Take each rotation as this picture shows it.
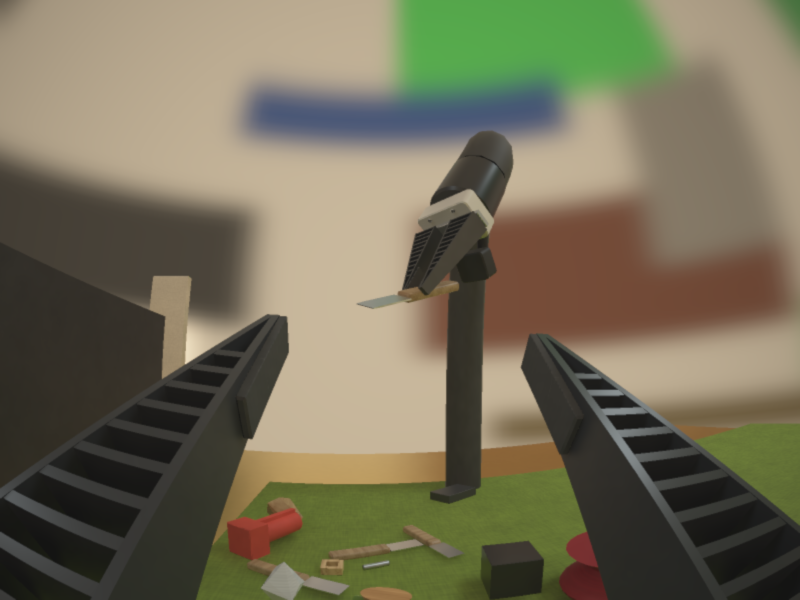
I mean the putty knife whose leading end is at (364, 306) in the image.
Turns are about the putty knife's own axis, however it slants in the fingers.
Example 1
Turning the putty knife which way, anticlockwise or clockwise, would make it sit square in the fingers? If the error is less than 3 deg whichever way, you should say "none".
Anticlockwise
